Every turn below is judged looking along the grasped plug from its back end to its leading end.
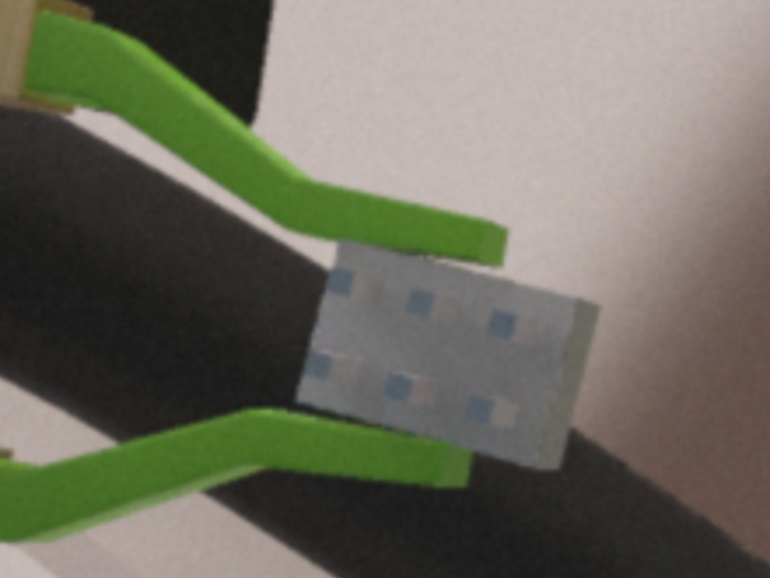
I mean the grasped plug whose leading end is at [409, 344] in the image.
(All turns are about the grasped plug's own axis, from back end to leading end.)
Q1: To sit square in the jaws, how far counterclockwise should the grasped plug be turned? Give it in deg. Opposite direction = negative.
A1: -5
